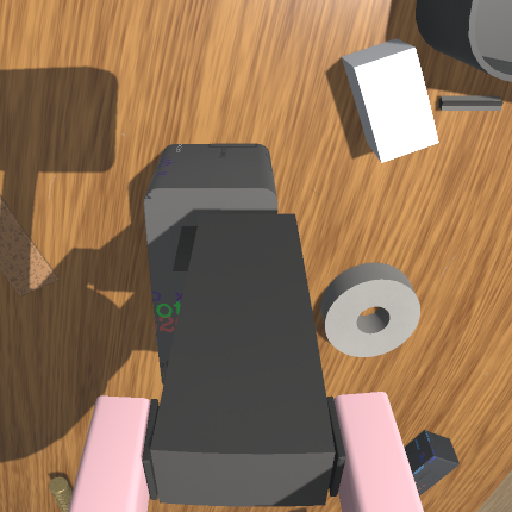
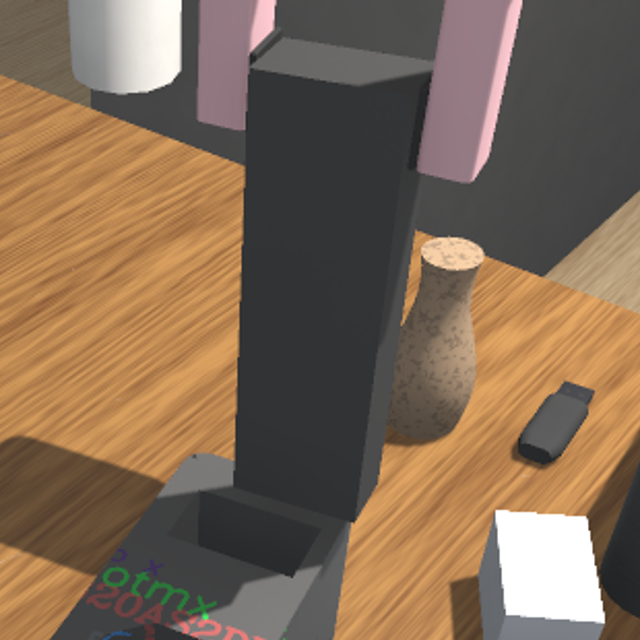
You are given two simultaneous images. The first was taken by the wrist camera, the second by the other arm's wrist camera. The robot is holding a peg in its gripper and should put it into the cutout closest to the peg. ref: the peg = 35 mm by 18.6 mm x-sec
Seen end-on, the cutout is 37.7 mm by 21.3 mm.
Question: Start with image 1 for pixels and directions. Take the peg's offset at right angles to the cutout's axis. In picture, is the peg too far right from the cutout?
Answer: Yes

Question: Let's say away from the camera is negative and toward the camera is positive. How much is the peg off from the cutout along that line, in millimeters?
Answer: +12.9 mm

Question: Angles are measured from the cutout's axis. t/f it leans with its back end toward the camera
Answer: true

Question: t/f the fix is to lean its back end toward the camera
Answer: false

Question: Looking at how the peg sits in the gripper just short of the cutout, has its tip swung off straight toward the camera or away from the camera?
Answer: Its tip has swung 2° away from the camera.
